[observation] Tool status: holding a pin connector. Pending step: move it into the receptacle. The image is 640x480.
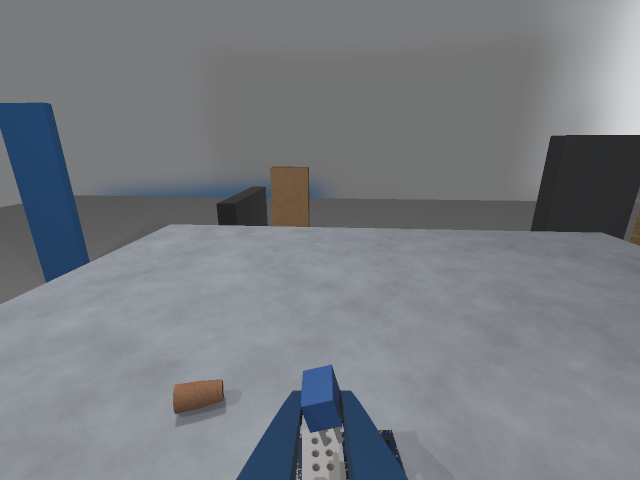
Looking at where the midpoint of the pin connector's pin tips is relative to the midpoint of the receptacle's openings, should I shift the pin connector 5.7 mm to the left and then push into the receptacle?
Not yet. Tilt the pin connector's tail end 16° to the right, pivoting on its leading end. Twist it 3° anticlockwise, as seen from its tail end. Then make that move, and guide it straight in.
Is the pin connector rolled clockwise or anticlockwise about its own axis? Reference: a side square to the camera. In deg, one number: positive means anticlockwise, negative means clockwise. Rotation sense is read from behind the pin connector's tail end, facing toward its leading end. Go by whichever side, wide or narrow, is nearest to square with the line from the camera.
-15
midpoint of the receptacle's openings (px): x=322, y=452
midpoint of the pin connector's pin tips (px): x=332, y=428
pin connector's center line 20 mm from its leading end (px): x=323, y=402
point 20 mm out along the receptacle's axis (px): x=322, y=426
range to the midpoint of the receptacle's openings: 21.8 cm
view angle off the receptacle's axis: 38°
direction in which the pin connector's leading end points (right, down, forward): [0.27, 0.91, 0.31]
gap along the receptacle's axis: 18.0 mm
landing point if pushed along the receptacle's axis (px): x=332, y=452
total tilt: 16°
